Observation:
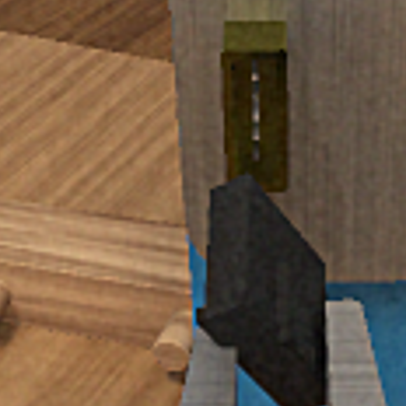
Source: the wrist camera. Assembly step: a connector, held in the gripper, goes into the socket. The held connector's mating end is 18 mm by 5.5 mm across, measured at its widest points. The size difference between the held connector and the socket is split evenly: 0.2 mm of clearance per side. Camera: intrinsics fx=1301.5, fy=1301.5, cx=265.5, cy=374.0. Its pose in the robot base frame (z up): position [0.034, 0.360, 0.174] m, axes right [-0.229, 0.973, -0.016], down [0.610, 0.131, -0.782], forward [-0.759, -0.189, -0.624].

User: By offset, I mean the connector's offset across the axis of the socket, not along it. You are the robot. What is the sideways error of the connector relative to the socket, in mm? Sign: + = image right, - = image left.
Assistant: +2 mm
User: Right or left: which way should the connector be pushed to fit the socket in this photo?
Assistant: It should be pushed to the left.
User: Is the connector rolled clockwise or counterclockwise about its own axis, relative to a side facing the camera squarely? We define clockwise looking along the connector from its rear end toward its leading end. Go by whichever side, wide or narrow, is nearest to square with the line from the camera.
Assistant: Counterclockwise
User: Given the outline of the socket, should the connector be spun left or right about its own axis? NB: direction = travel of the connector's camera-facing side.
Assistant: Right
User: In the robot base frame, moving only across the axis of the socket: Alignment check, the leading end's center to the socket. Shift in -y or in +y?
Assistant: -y
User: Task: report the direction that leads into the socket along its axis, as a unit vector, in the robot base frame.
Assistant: [-0.97, -0.23, 0.00]
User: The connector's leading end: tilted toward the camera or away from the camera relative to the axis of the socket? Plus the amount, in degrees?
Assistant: Toward, 13 deg
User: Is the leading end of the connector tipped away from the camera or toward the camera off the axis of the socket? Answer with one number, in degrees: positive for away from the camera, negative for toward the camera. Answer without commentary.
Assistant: -13
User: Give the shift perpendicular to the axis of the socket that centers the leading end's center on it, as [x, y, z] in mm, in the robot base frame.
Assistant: [0.4, -1.8, -0.1]
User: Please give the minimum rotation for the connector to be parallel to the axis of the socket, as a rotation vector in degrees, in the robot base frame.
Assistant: [3, -13, 0]
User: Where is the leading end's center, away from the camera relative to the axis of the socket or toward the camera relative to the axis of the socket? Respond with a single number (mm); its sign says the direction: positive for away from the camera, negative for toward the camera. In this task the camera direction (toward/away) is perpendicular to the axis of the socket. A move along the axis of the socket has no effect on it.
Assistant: 0
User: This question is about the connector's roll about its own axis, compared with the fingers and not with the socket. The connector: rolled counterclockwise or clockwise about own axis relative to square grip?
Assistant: Counterclockwise
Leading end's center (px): (269, 227)
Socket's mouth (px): (255, 123)
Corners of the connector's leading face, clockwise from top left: (208, 189), (248, 170), (327, 263), (288, 279)
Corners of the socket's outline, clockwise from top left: (231, 60), (277, 59), (278, 183), (235, 183)
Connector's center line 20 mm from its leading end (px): (268, 357)
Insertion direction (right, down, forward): [0.00, -0.62, 0.78]
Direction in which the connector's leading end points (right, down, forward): [0.01, -0.78, 0.62]
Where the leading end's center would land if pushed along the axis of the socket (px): (269, 123)
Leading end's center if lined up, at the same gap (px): (253, 228)
